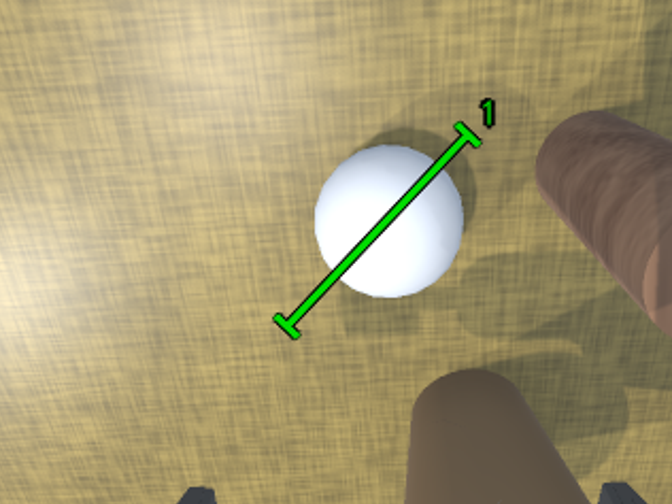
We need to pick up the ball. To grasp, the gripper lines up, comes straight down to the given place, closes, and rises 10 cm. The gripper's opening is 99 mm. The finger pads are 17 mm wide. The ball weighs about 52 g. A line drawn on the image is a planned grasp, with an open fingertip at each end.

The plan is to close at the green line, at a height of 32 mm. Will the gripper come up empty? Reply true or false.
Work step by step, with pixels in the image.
Open fingertips: (286, 326) and (467, 134)
Way in: clear.
The fingers overlap it by 23 mm from their tips.
Width at the pads: 53 mm
Once gripped, the pads press on it about 10° from head-on.
Weight: about 52 g
Center of mass: (388, 223), 2 mm horizontally from the middle of where it's gripped
The pads can hold that.
Answer: false
